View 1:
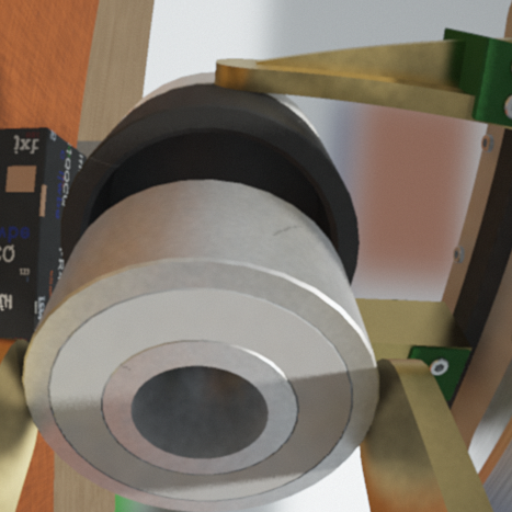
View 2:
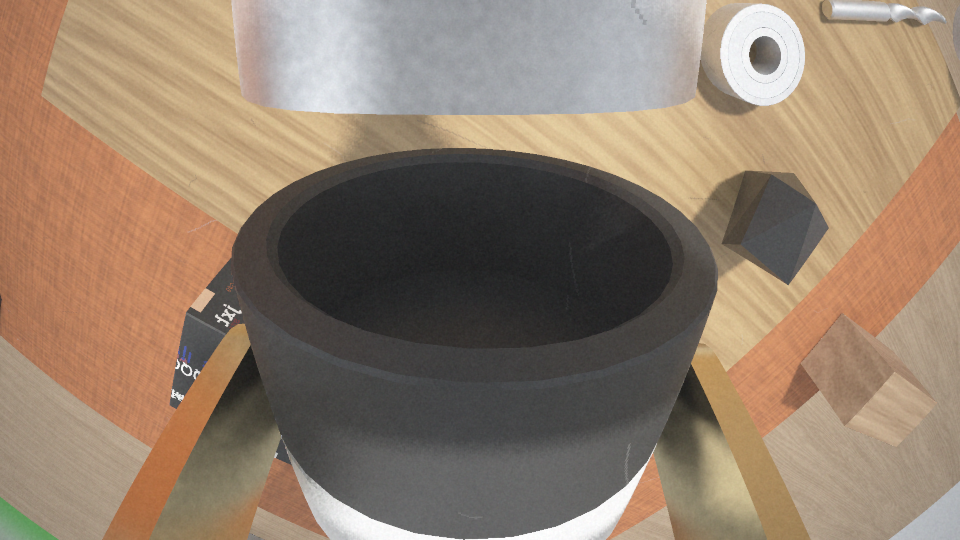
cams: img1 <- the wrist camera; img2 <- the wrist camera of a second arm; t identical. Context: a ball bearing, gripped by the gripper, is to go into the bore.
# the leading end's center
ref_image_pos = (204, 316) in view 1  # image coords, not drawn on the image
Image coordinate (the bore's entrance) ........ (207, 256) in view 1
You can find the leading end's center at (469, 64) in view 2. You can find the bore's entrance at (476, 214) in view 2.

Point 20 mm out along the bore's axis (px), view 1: (200, 319)
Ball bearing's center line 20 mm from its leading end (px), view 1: (199, 411)
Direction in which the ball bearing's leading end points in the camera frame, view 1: [0.02, -0.56, 0.83]
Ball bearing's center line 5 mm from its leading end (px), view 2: (469, 16)
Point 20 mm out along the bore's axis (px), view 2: (485, 35)
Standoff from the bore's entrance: 17.0 mm
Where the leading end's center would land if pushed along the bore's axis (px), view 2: (463, 215)
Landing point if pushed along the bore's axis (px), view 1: (210, 263)
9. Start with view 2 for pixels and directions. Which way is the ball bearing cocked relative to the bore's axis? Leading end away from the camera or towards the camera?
Away
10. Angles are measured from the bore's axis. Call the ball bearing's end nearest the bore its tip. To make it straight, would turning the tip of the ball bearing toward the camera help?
Yes
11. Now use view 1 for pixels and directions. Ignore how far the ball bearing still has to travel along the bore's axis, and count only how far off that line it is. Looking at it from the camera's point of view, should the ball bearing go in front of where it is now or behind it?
front
